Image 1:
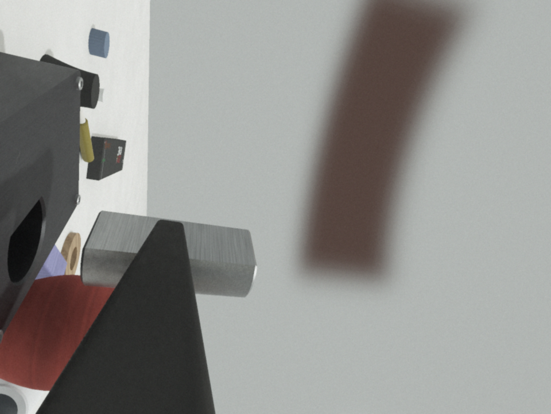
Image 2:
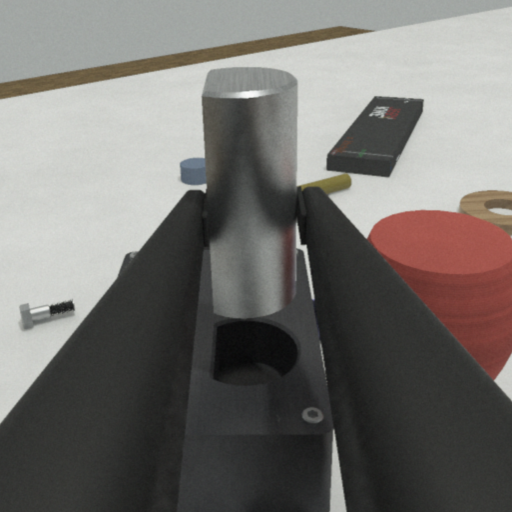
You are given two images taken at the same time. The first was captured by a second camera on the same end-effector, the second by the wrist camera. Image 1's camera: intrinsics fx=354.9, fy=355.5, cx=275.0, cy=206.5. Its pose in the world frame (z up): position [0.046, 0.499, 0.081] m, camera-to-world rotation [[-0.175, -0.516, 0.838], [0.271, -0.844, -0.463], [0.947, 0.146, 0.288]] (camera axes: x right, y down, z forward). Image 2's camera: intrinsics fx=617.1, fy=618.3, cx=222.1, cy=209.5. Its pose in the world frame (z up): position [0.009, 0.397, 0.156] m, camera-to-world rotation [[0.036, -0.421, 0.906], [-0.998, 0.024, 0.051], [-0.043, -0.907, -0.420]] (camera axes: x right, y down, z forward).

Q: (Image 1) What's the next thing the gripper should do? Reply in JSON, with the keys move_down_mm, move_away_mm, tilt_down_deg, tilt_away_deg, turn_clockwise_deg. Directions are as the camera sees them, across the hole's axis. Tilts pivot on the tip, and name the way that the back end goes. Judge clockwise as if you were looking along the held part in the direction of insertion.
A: {"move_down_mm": -0.3, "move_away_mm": -0.1, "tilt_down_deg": 0, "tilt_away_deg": 0, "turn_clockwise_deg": 0}
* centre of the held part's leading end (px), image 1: [90, 245]
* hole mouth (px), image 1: [28, 238]
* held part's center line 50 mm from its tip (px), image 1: [216, 258]
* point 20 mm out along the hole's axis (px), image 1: [87, 244]
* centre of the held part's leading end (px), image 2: [244, 291]
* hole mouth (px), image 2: [245, 348]
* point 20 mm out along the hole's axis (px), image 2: [244, 295]
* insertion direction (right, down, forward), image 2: [0.04, 0.91, 0.42]
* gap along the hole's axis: 21 mm
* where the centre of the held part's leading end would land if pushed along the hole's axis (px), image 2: [246, 348]
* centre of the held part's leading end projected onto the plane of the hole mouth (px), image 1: [28, 239]
